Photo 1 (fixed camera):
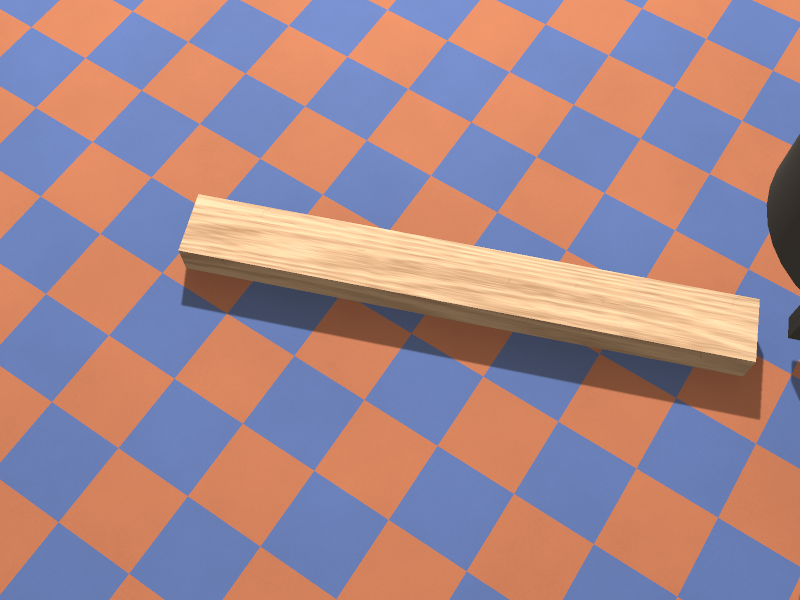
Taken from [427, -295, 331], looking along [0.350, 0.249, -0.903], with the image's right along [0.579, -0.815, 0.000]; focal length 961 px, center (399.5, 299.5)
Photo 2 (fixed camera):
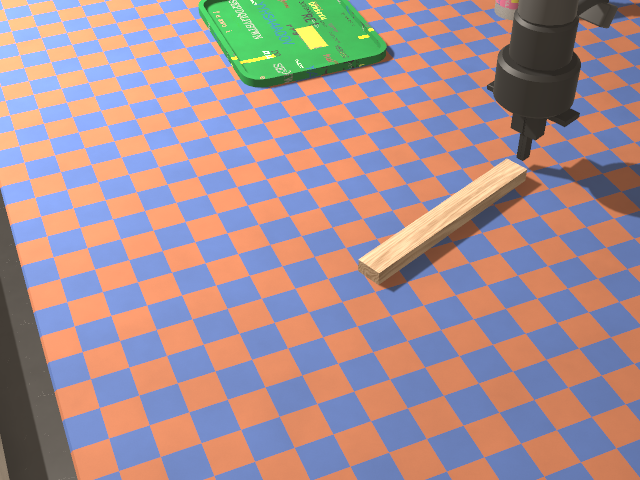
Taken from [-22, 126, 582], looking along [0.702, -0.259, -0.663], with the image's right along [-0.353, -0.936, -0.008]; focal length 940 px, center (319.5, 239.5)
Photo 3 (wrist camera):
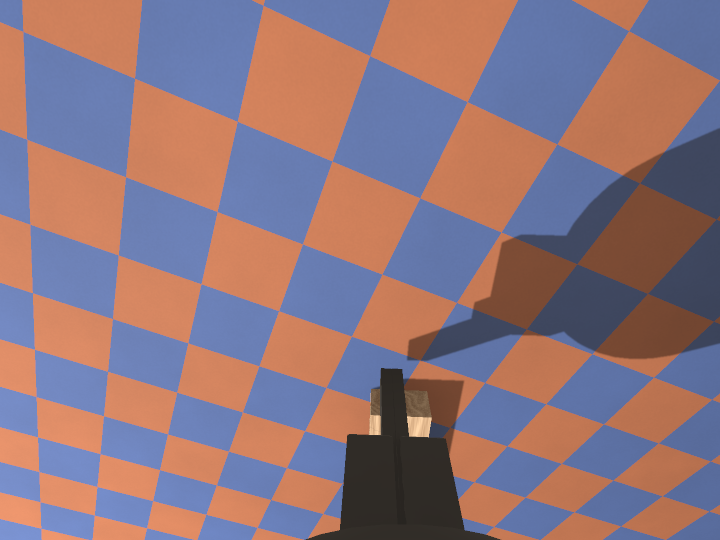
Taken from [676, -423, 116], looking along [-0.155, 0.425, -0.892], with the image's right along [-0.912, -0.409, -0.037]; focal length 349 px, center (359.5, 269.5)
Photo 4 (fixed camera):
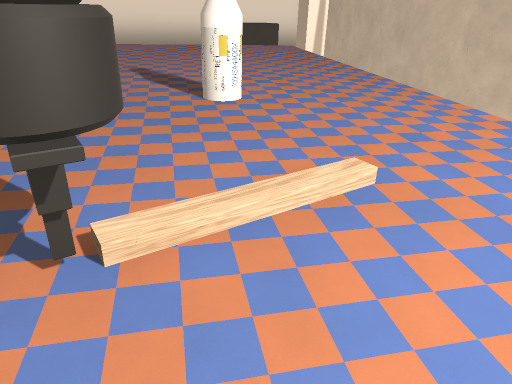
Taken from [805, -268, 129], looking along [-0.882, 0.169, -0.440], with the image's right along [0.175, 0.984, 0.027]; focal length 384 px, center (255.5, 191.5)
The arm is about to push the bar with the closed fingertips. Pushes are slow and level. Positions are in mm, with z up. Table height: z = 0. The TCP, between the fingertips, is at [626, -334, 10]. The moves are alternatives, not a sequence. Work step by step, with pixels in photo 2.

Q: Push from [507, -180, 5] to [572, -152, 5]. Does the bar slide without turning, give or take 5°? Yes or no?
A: Center of mass: [446, 217]
Path: [437, 275] to [378, 238]
Looking along the push, its line passes 65 mm left of the center of mass.
Pushing on the left turns it clockwise.
Answer: No

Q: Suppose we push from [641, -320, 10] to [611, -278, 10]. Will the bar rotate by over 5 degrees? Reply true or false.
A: Center of mass: [446, 217]
Path: [504, 152] to [480, 178]
Looking along the push, its line passes 1 mm left of the center of mass.
That leaves almost no lever to turn it.
Answer: false

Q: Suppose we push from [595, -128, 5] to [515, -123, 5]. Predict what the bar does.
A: Center of mass: [446, 217]
Path: [346, 228] to [374, 285]
Looking along the push, its line passes 95 mm right of the center of mass.
Pushing on the right turns it counterclockwise.
Answer: It slides, and turns counterclockwise by about 10° (seen from above).
